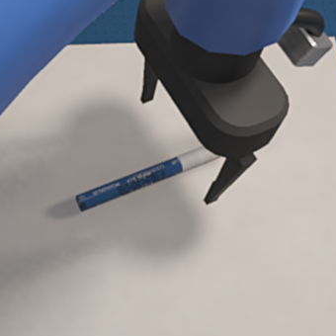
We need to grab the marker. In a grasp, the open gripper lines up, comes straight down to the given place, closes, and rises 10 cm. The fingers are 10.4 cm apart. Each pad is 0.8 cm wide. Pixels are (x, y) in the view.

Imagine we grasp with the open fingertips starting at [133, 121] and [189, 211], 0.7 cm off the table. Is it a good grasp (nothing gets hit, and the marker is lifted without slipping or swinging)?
Yes.
